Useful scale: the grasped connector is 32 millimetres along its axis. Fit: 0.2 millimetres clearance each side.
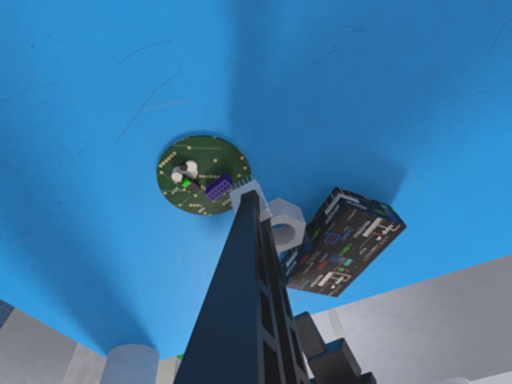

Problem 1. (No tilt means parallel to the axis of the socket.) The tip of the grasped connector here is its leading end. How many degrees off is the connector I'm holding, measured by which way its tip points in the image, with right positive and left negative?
-8°
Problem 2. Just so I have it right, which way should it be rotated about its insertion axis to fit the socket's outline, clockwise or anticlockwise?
Anticlockwise
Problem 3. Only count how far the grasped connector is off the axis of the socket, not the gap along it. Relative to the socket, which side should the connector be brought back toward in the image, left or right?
Left
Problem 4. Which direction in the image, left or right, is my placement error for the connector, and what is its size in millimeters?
Right, 13.7 mm
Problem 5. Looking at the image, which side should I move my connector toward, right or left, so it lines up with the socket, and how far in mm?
Left, 13.7 mm
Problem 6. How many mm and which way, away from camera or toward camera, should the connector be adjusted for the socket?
9.5 mm away from the camera.
